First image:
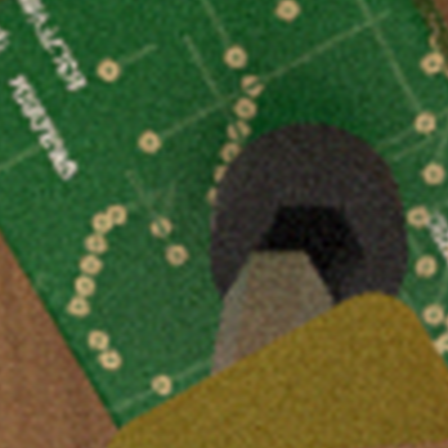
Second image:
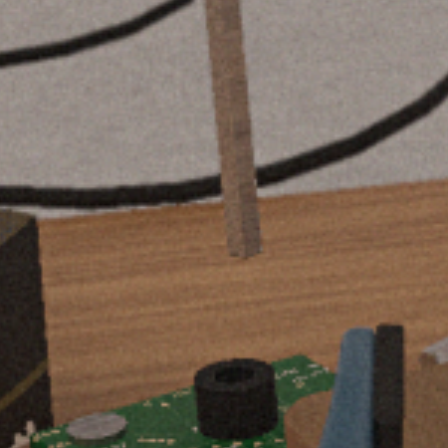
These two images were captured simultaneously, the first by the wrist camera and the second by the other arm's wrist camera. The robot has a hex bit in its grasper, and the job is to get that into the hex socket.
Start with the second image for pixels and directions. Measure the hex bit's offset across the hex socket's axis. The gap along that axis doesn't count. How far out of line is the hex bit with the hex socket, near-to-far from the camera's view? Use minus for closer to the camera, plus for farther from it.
+2 mm
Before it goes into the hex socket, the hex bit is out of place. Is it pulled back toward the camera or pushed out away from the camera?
Pushed out
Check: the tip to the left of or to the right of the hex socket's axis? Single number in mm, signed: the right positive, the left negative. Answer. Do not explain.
3
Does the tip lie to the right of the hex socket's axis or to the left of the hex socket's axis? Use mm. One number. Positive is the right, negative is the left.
3
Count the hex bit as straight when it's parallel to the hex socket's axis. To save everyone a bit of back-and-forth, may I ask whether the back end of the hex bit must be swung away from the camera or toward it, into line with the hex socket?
Toward
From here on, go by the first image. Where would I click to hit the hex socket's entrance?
(308, 253)
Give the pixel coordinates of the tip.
(278, 296)
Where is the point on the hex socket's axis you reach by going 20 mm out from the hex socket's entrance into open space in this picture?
(314, 383)
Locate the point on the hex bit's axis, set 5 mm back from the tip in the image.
(273, 330)
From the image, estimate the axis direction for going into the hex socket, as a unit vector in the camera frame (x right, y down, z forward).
[0.07, -0.41, 0.91]
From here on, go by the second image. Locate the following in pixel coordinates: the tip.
(245, 253)
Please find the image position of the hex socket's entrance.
(234, 374)
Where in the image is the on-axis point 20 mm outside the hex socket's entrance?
(219, 229)
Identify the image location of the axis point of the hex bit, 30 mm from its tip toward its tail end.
(224, 23)
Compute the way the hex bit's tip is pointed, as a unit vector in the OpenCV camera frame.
[0.06, 0.96, 0.28]
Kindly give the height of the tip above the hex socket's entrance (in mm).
16 mm
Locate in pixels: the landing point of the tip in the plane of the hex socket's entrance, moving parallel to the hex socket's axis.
(256, 367)
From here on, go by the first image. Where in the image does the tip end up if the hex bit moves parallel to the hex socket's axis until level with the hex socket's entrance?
(277, 201)
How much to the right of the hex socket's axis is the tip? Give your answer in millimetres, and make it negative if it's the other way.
-2
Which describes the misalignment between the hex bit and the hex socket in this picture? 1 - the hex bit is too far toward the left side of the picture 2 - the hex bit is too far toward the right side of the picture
1
